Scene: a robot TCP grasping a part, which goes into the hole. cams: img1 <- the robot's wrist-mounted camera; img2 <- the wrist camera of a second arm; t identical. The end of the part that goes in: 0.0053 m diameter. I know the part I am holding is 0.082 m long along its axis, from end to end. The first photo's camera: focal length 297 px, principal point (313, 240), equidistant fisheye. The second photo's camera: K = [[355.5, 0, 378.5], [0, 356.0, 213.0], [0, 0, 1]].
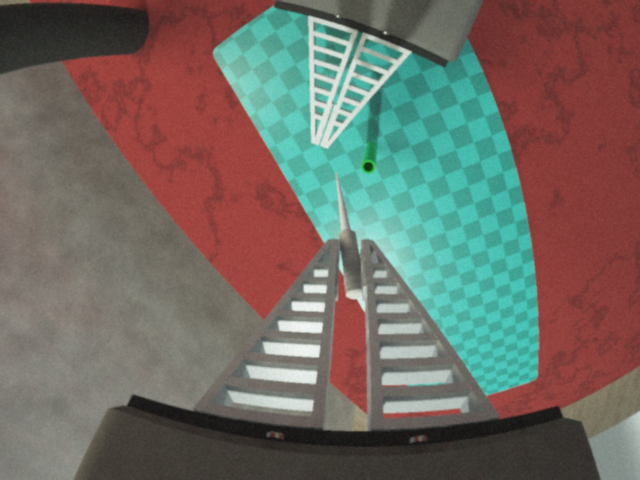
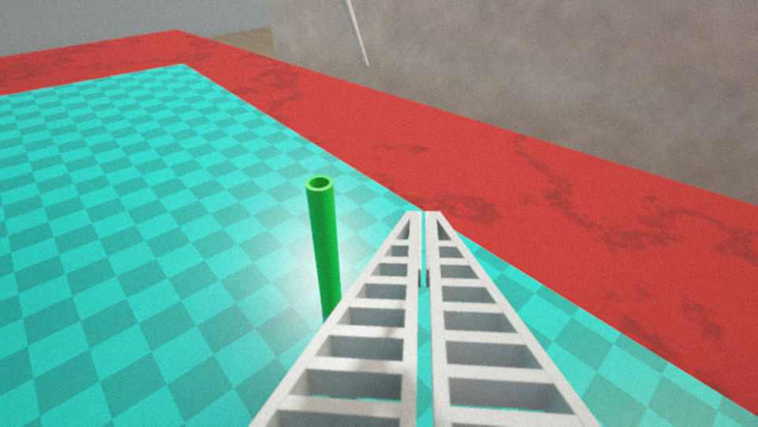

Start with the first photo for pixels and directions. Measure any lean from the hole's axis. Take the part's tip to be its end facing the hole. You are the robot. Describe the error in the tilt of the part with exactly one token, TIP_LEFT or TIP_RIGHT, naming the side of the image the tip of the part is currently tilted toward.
TIP_LEFT
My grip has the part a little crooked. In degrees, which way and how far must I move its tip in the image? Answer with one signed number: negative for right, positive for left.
-21.1°
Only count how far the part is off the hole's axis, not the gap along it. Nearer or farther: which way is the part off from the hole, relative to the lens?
Nearer
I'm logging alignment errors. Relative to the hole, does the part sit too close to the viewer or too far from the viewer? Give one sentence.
It sits too close to the viewer.
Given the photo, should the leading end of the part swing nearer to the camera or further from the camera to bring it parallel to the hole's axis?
further
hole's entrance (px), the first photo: (368, 166)
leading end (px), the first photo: (336, 173)
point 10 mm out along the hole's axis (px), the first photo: (367, 170)
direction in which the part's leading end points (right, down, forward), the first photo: [-0.07, -0.82, 0.57]
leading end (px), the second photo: (367, 66)
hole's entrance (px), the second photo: (319, 182)
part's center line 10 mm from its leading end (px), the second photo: (355, 32)
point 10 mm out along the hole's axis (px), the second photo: (317, 160)
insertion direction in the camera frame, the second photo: [-0.02, 0.78, 0.62]
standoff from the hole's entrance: 45 mm
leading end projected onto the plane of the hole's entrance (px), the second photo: (367, 187)
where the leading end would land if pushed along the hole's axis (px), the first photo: (345, 156)
